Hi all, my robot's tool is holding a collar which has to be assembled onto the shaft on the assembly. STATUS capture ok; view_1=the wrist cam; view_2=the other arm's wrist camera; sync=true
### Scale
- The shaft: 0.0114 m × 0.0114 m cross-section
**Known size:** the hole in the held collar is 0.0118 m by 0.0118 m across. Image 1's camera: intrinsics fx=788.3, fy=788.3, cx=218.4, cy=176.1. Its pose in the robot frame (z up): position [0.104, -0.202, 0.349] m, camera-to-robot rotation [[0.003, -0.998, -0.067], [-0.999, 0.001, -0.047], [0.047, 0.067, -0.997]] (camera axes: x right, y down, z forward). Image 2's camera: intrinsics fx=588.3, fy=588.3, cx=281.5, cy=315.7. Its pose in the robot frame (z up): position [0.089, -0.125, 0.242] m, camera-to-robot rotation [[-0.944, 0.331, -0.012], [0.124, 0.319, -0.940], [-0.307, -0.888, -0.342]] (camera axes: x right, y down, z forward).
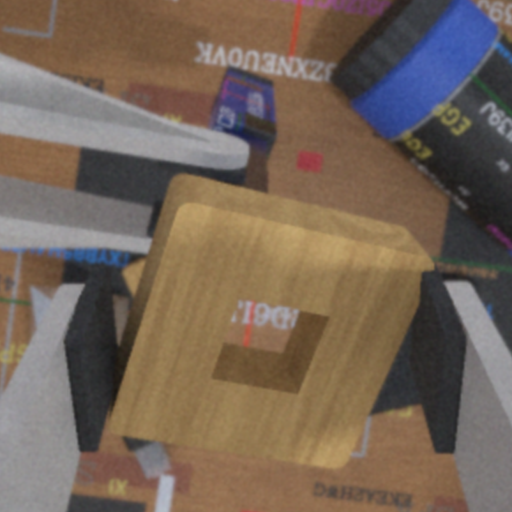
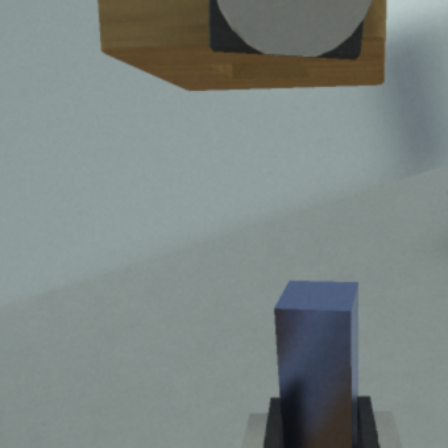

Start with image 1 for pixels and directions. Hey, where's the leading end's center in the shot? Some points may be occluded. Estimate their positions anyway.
(256, 309)
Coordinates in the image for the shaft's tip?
(228, 252)
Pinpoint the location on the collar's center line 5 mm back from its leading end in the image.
(263, 329)
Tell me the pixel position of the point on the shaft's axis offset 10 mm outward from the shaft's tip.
(225, 276)
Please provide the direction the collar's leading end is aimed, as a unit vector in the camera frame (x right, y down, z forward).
[-0.14, -0.38, 0.92]
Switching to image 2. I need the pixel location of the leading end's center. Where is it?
(263, 71)
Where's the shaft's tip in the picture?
(318, 294)
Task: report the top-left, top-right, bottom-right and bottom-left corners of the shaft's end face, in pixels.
(289, 280), (358, 282), (351, 311), (273, 308)
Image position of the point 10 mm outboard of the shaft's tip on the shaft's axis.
(316, 232)
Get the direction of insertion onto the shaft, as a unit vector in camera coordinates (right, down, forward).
[0.05, 0.91, 0.41]
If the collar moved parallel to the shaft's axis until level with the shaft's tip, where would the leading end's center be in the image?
(276, 287)
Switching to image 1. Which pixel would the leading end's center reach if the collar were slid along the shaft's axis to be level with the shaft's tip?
(256, 222)
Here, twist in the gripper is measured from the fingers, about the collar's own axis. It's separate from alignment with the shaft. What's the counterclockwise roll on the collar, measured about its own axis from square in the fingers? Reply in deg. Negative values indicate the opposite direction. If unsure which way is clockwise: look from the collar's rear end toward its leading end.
-20
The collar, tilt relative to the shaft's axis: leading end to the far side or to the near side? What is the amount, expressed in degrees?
4° to the near side
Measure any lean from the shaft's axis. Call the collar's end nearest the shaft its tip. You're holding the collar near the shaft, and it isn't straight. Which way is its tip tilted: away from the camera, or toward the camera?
toward
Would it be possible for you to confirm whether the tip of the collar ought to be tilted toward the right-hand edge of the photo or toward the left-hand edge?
It ought to be tilted toward the right-hand edge.
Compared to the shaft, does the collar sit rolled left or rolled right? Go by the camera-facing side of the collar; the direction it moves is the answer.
Left
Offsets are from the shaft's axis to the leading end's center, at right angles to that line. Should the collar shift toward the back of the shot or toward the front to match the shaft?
Toward the back
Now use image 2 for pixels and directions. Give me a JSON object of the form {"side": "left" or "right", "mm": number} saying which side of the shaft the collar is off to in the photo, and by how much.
{"side": "left", "mm": 6.4}
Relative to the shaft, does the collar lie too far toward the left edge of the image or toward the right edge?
It lies too far toward the left edge.
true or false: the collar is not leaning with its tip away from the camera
true
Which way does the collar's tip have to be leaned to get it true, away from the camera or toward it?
Away
